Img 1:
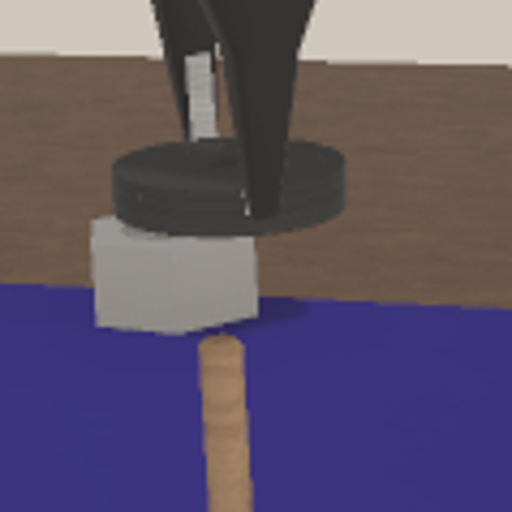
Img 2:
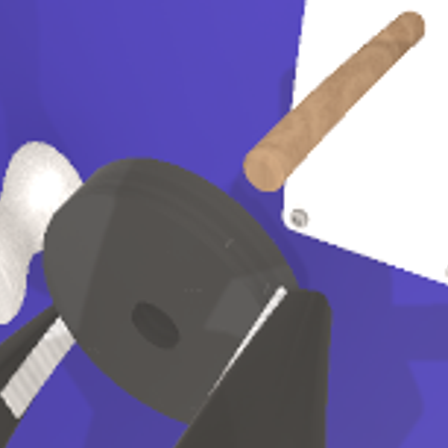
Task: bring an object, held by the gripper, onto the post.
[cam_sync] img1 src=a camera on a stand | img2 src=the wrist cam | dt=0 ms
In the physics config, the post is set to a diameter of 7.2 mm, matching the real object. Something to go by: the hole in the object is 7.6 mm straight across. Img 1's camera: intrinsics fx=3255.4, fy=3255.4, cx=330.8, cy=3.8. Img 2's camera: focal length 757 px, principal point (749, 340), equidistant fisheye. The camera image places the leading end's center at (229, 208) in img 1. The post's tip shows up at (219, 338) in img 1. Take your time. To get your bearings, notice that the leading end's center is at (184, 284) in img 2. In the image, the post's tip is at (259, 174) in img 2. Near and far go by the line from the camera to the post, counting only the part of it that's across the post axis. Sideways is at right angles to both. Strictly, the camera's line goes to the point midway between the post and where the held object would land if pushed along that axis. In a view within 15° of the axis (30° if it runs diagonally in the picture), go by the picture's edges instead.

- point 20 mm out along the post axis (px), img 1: (212, 219)
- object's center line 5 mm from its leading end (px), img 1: (228, 178)
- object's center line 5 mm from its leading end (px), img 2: (165, 311)
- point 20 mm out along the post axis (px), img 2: (187, 258)
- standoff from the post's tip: 21.7 mm
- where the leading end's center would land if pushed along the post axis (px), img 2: (260, 192)
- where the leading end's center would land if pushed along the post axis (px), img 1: (238, 338)
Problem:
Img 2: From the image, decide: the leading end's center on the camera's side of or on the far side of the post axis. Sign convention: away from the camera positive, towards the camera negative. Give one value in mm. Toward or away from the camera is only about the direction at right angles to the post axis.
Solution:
2.3
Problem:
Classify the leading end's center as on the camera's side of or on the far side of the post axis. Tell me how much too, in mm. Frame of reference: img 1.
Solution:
camera's side, 0.4 mm
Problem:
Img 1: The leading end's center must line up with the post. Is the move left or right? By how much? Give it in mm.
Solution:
left, 3.0 mm
